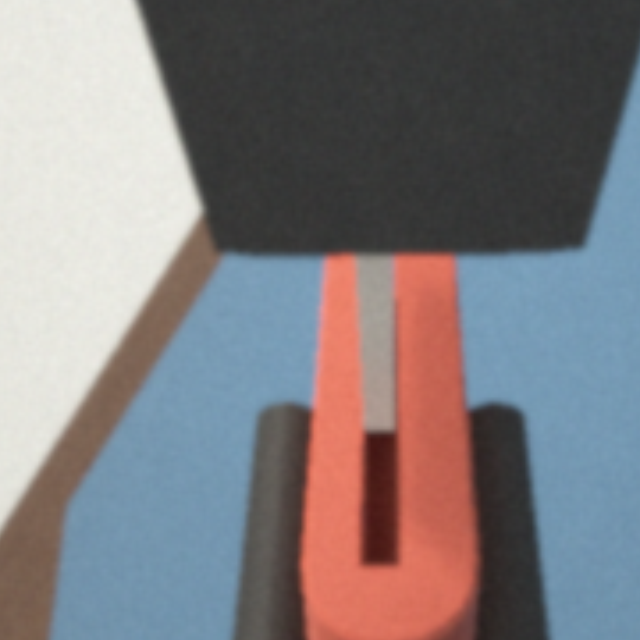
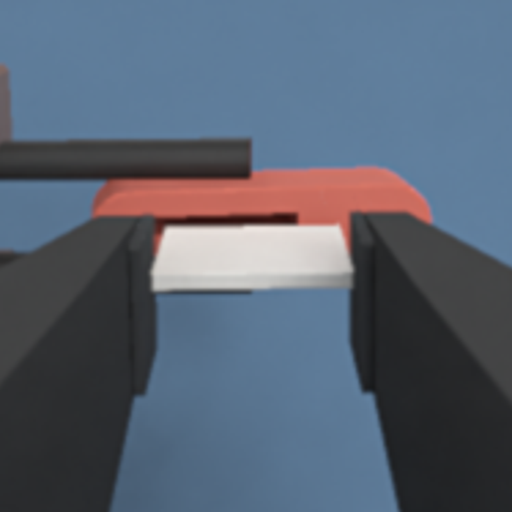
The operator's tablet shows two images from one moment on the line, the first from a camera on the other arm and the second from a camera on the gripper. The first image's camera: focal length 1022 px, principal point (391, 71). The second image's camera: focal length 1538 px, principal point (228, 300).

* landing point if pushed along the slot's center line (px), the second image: (247, 223)
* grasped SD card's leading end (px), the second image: (252, 233)
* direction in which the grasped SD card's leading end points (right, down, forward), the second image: [0.02, -0.22, 0.98]
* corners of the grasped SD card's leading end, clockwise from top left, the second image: (166, 227), (339, 225), (339, 239), (166, 242)
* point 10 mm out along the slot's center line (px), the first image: (380, 320)
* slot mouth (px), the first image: (380, 414)
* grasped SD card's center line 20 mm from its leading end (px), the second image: (252, 261)
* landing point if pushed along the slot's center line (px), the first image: (381, 364)
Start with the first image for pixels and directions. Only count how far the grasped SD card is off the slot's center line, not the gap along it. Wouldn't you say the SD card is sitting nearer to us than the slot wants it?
No
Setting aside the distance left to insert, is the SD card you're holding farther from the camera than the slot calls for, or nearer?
Farther
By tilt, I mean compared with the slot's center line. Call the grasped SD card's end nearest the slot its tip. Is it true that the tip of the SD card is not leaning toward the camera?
Yes
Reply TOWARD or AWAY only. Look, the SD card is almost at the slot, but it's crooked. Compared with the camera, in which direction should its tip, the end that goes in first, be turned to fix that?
TOWARD
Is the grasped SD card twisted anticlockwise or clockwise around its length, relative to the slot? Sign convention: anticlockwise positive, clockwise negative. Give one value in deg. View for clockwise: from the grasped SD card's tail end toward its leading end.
0
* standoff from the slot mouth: 8.0 mm
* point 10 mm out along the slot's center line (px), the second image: (218, 237)
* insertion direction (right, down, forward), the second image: [-0.08, -0.23, 0.97]
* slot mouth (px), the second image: (213, 224)
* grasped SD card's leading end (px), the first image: (380, 292)
